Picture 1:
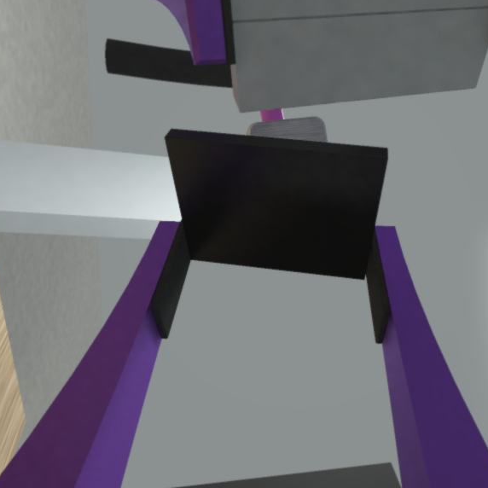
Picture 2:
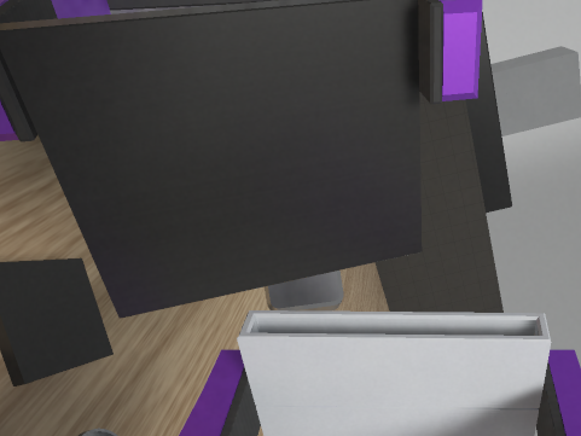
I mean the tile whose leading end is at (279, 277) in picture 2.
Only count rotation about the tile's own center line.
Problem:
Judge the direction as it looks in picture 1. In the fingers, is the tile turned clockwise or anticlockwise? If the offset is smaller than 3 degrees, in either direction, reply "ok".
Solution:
Clockwise
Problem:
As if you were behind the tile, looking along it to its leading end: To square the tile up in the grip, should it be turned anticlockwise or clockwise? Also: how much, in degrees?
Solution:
Clockwise, 7 degrees
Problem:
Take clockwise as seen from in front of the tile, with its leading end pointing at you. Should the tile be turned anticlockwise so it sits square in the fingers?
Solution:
Yes
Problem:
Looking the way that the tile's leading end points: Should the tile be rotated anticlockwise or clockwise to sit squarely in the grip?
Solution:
Clockwise
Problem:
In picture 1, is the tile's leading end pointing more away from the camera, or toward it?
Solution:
Toward
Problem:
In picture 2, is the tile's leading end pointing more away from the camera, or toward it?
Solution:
Away
